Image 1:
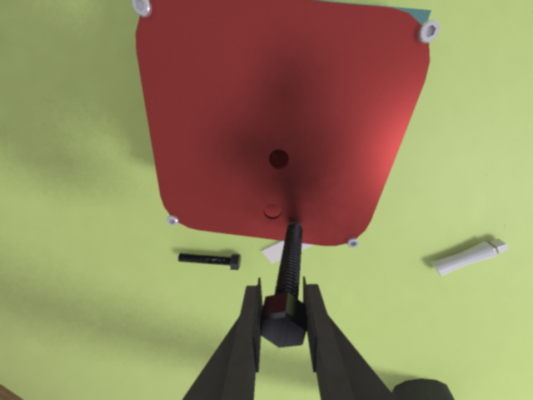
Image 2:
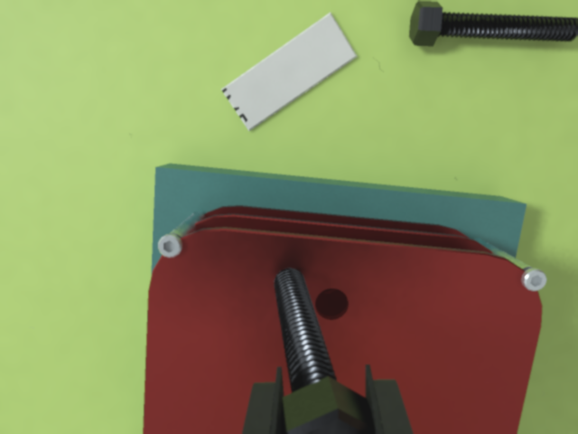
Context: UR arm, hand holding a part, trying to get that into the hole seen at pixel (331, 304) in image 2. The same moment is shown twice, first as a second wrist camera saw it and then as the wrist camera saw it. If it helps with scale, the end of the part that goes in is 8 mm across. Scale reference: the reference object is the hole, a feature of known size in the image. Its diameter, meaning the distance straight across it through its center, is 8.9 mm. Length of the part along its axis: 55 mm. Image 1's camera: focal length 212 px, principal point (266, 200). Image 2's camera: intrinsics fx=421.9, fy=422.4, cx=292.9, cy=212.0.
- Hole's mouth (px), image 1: (272, 211)
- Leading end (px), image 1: (294, 228)
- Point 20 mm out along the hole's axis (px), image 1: (269, 236)
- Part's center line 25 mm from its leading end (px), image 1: (290, 260)
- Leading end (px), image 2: (288, 281)
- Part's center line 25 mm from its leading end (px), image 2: (301, 334)
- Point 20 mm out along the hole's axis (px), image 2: (341, 340)
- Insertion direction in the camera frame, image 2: [-0.01, -0.19, 0.98]
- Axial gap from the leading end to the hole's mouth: 2.8 mm
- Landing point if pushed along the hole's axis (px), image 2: (288, 277)
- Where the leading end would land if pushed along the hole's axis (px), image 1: (294, 225)
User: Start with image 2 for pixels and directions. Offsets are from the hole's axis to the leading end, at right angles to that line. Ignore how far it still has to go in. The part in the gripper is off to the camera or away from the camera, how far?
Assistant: To the camera, 9.0 mm.
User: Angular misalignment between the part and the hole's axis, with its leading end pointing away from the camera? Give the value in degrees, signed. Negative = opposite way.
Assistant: -6
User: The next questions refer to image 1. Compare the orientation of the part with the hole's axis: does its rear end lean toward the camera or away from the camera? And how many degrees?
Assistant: Toward, 5°
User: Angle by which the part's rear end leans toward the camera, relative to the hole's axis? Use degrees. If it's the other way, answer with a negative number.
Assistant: 5
